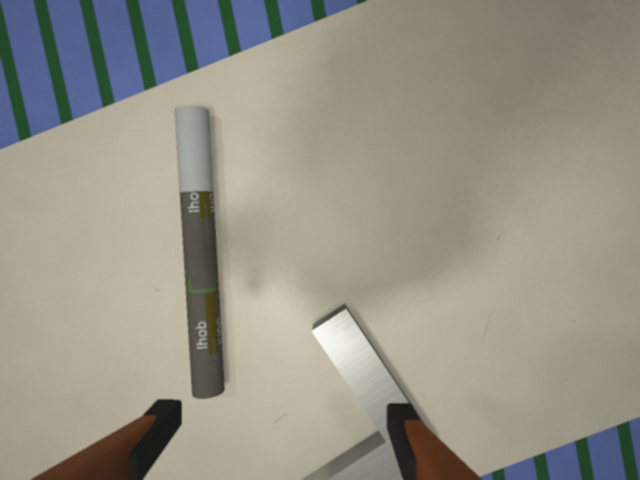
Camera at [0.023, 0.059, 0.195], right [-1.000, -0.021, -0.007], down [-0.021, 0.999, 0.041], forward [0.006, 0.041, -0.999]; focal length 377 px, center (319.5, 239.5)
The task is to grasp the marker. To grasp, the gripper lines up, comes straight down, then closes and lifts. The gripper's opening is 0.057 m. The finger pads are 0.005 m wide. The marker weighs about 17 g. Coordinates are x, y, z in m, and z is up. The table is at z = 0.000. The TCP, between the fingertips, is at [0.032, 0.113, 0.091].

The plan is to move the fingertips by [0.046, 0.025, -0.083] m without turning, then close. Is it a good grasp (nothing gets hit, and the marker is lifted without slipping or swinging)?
Yes.

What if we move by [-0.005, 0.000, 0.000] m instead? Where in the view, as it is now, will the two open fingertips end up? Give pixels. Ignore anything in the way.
[201, 412] and [404, 416]

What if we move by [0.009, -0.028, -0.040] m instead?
[199, 287] and [348, 289]
